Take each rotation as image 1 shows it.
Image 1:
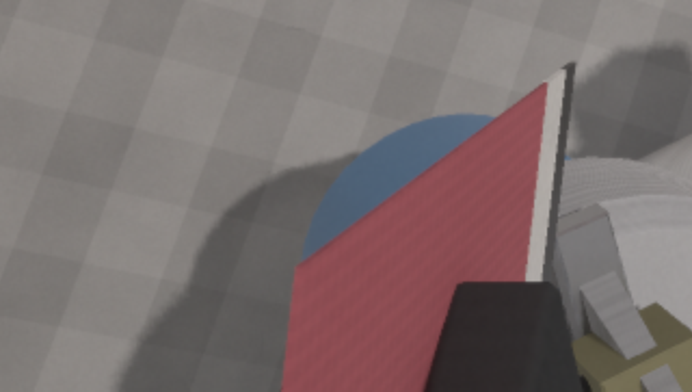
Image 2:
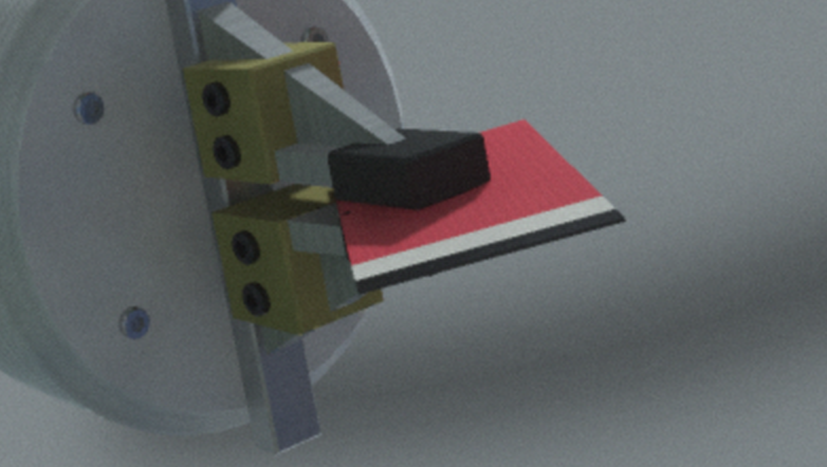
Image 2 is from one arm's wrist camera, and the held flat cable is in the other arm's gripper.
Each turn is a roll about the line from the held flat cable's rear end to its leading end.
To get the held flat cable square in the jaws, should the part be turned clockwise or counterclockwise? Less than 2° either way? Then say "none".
counterclockwise

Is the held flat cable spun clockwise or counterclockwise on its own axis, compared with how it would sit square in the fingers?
clockwise

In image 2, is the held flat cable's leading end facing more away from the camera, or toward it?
toward
